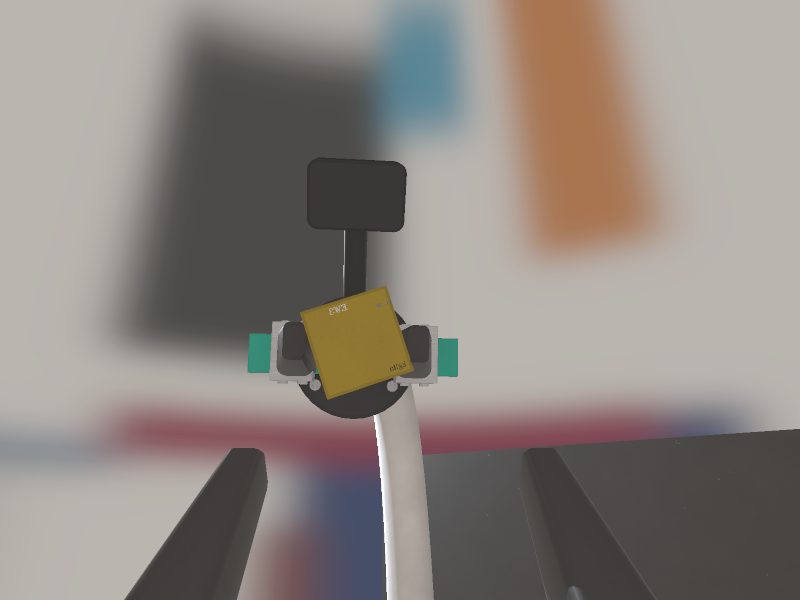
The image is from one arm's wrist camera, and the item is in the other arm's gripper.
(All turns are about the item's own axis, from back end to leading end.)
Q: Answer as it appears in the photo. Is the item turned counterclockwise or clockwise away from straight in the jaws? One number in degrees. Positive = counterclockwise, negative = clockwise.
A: 19.5
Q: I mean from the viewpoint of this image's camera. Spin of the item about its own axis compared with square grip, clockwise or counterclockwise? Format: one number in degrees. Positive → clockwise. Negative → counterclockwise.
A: -19.5
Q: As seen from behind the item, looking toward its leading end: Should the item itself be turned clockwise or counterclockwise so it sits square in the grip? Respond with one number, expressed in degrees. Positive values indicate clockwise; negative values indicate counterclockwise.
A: -19.5
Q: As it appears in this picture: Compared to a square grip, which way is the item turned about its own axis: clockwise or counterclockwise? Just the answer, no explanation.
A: Counterclockwise
